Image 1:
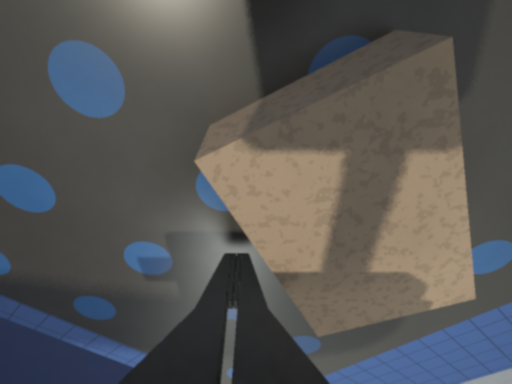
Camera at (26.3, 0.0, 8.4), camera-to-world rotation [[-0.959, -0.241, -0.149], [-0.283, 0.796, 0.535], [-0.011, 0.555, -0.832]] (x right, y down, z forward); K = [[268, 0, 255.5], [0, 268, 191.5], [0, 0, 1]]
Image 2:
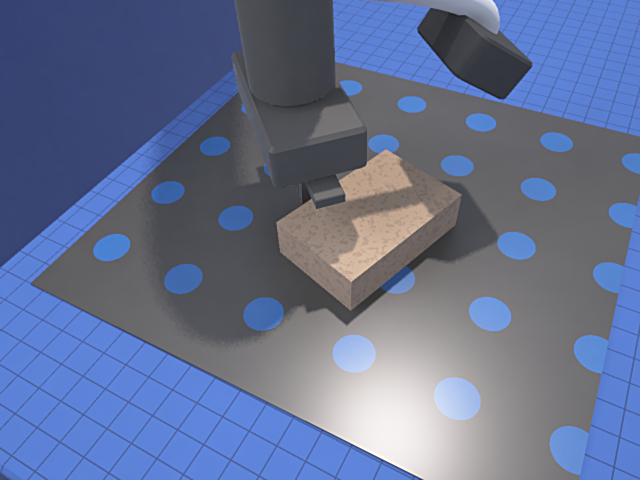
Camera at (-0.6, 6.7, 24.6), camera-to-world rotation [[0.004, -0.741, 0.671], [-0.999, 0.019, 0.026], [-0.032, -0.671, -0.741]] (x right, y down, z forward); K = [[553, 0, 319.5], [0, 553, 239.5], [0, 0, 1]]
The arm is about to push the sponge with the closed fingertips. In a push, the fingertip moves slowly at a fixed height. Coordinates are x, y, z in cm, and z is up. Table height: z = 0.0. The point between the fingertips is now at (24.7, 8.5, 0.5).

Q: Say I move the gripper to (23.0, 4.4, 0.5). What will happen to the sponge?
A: It slides, and turns clockwise by about 15° (seen from above).
